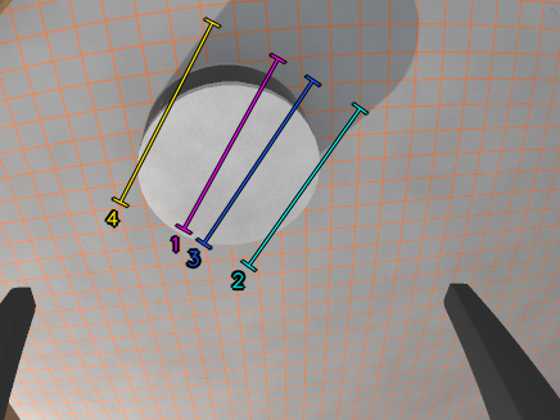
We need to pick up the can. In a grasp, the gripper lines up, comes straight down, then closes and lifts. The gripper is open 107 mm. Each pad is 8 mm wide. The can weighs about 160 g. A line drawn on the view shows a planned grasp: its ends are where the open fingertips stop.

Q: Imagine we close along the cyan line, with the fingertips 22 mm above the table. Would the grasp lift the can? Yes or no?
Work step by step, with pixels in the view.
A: Open fingertips: (248, 265) and (360, 108)
Way in: clear.
The fingers overlap it by 13 mm from their tips.
They only catch its edge, so the first finger pushes it aside.
Answer: No
